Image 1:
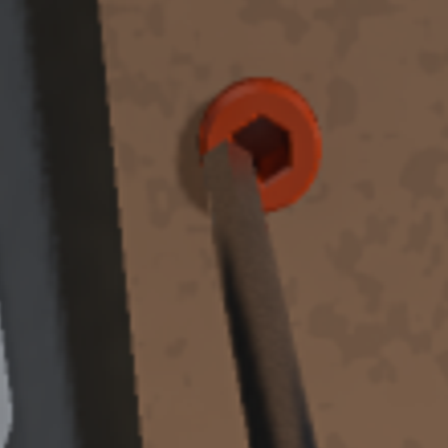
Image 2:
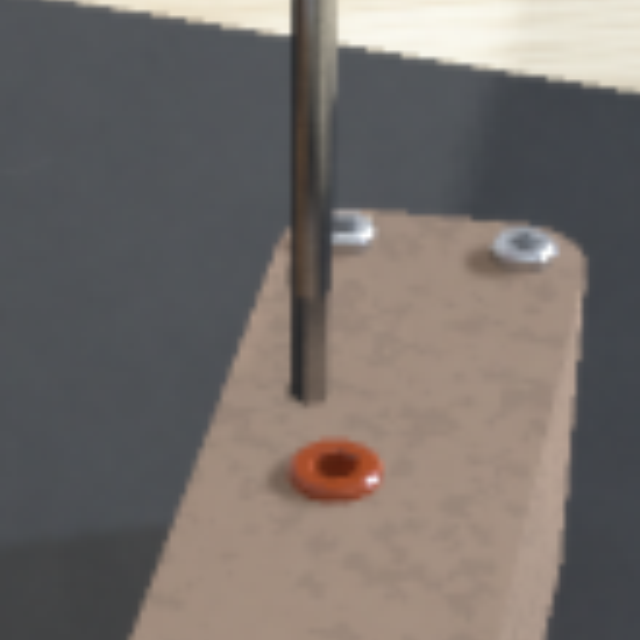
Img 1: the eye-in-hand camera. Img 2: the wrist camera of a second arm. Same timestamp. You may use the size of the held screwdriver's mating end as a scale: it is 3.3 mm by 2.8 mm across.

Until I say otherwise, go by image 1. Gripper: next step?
Move the held screwdriver 2.2 mm right and 1.5 mm to the far side. Then guide it straight in.

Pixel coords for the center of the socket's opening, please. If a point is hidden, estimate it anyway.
[261, 151]

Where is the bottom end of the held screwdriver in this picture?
[227, 167]

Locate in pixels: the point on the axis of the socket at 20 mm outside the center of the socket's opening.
[293, 287]

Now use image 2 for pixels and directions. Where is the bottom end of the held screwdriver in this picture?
[308, 396]

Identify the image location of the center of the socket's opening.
[335, 463]

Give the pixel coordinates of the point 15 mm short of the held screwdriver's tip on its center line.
[311, 229]

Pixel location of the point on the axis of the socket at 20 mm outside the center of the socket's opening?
[340, 244]

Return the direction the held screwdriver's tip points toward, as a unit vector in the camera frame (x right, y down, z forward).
[0.05, 0.74, 0.67]

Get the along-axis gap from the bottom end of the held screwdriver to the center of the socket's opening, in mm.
5.3

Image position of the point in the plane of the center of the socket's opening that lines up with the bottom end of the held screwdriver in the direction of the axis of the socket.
[308, 452]

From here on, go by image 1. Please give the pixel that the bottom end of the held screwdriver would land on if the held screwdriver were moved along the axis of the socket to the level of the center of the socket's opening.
[220, 134]

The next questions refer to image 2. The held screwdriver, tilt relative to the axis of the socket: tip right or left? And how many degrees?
0°

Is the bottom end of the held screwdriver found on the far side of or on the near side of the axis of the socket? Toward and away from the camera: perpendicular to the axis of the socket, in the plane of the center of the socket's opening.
far side
